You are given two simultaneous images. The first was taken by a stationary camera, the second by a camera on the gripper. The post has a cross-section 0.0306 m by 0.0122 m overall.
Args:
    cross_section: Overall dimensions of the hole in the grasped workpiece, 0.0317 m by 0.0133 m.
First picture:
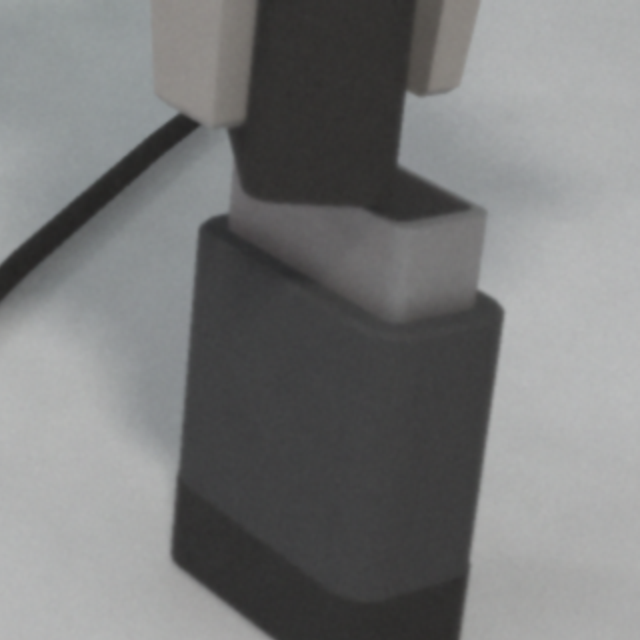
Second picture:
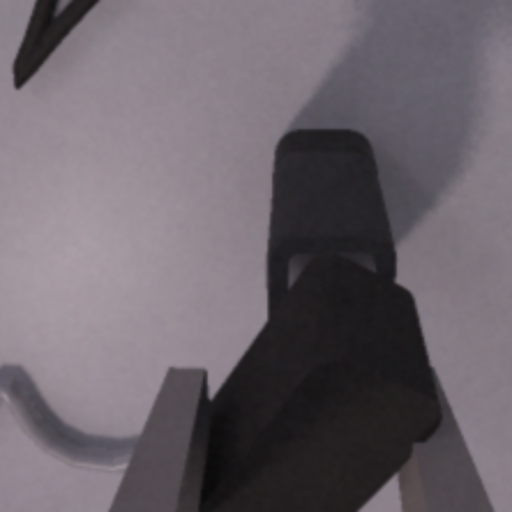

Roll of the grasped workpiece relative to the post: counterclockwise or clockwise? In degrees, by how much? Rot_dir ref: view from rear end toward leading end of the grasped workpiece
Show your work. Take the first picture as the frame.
Across its leading end, its midline runs from [229, 145] to [375, 153]
Matched to the post, that would run from [243, 159] to [360, 139]
So it's rolled about 31° clockwise
Final answer: Clockwise, 31°

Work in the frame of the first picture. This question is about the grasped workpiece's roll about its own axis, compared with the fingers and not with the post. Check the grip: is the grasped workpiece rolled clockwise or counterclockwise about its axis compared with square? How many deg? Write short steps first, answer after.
Across its leading end, its midline runs from [229, 145] to [375, 153]
Square in the fingers, that would run from [243, 159] to [360, 139]
So it's rolled about 31° clockwise
Final answer: Clockwise, 31°

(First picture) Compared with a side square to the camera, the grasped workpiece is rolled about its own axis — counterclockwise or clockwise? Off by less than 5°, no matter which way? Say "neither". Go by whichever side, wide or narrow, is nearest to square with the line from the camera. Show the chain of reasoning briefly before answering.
Across its leading end, its midline runs from [229, 145] to [375, 153]
Square to the camera, that would run from [229, 142] to [376, 156]
So it's rolled about 8° counterclockwise
Final answer: Counterclockwise

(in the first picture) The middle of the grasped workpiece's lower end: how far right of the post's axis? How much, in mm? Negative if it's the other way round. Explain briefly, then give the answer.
Leading end at [302, 149], post at [358, 173]
Gap along the axis ≈ 1.7 mm
Pushed straight on, it lands at [301, 164]
Its miss has a component of 57.5 px left
Scale that way ≈ 9.36 px/mm
Offset = 57.5 / 9.36 = 6.1 mm
Final answer: -6.1

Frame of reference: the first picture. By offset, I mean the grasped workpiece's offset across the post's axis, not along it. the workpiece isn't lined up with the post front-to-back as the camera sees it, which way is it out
back, away from the camera
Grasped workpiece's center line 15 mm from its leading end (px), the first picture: [316, 12]
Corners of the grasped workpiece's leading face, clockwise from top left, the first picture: [217, 94], [355, 101], [398, 210], [244, 203]
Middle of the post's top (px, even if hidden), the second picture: [332, 384]
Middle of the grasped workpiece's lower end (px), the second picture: [304, 364]
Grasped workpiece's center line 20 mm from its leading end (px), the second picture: [304, 472]
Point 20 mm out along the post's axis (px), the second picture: [338, 489]
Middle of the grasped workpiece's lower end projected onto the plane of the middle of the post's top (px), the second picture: [304, 357]
